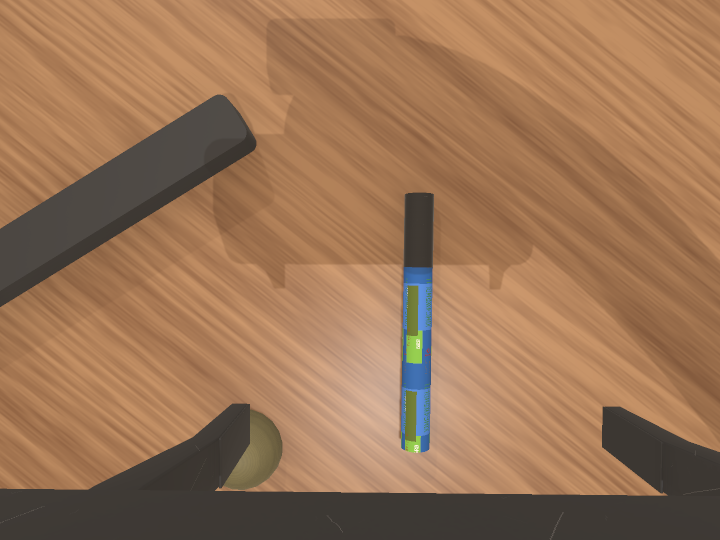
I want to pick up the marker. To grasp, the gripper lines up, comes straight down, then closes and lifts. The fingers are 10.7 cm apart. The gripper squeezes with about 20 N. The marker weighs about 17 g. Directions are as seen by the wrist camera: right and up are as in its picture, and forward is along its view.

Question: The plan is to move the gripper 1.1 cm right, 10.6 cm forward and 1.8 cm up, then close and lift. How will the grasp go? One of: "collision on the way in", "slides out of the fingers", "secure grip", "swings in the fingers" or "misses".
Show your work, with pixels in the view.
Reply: Open fingertips: [316, 326] and [520, 327]
Their height above the table: 2.2 cm
Way in: clear.
Between the pads: nothing. They close 0.6 cm short of it.
Answer: misses
